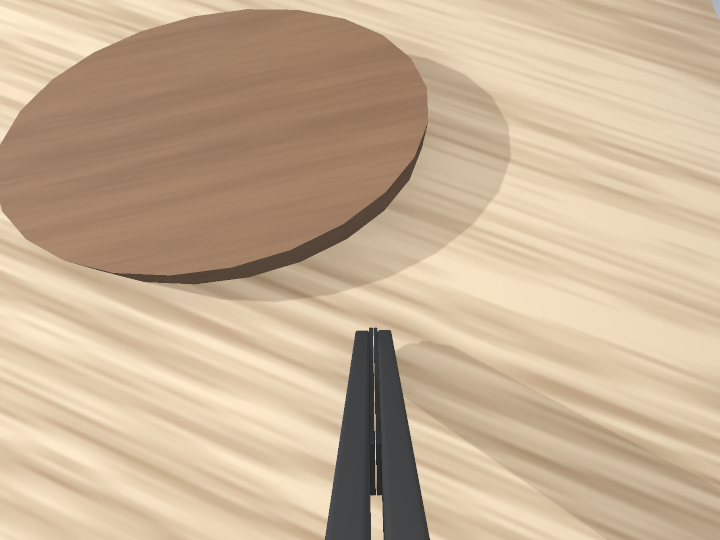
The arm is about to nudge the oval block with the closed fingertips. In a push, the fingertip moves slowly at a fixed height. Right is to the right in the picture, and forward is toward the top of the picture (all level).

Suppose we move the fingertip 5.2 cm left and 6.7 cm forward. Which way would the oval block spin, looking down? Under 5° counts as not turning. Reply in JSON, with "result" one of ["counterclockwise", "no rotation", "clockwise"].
{"result": "no rotation"}

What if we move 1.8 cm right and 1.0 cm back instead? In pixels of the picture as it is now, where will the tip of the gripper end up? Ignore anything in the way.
[434, 381]
